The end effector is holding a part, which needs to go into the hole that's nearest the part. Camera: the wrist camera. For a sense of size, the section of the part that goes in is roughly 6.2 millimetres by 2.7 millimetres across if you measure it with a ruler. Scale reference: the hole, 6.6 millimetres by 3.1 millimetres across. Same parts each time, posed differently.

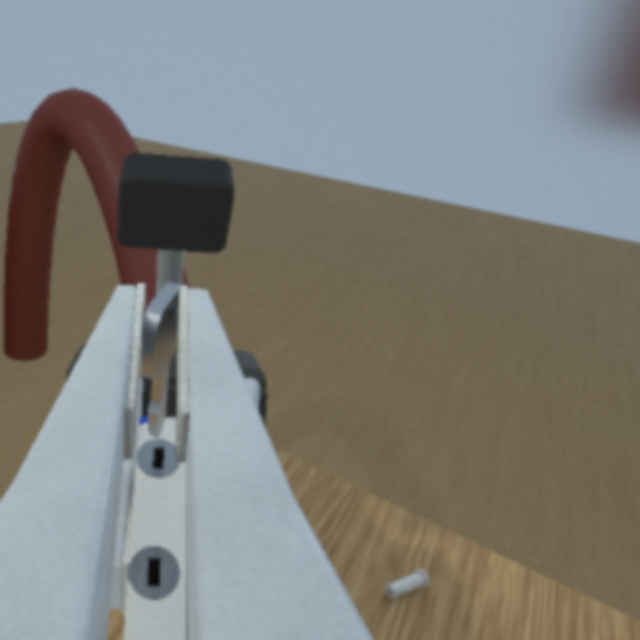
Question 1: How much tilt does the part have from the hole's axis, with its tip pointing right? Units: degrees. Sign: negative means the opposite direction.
-1

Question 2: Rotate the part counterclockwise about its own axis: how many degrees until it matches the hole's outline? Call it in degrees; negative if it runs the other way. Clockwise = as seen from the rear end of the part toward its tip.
21

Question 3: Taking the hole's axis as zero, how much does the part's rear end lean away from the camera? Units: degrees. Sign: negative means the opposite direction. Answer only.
9

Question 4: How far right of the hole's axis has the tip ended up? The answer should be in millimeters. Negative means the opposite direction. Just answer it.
-1.3

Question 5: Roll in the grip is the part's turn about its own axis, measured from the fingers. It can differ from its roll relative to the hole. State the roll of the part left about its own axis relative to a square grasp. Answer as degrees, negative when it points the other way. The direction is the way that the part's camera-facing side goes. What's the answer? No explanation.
21

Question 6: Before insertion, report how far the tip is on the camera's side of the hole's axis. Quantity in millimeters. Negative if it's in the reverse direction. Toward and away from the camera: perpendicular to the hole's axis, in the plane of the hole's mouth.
-1.0

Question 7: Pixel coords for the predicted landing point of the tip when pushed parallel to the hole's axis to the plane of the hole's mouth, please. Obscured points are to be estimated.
[154, 454]

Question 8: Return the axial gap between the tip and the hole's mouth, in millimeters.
9.2 mm

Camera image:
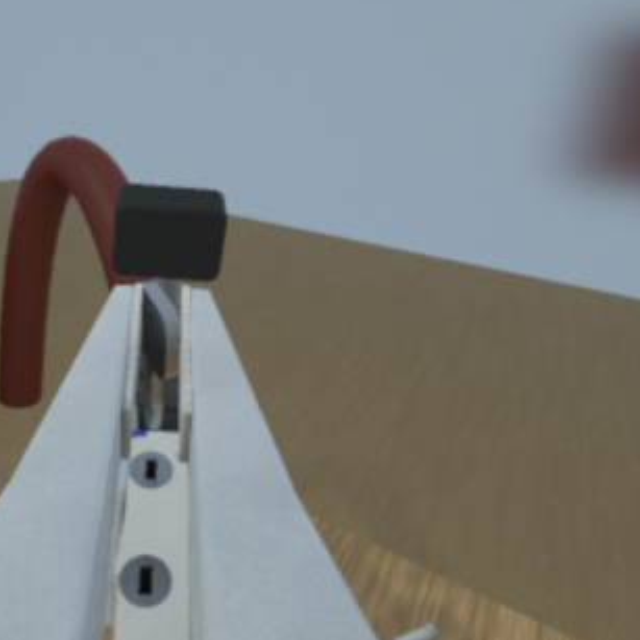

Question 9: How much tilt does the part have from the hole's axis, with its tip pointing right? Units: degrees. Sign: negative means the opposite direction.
0

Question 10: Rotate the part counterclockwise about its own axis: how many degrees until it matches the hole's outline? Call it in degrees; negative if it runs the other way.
-25

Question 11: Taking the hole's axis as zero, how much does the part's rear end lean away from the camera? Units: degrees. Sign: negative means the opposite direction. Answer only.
0

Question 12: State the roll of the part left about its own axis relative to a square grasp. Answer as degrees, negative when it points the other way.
-25

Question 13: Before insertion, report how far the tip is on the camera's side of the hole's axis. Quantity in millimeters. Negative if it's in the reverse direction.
-5.3

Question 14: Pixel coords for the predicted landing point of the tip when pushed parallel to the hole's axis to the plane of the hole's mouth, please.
[151, 453]

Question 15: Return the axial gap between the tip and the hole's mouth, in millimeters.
10.6 mm
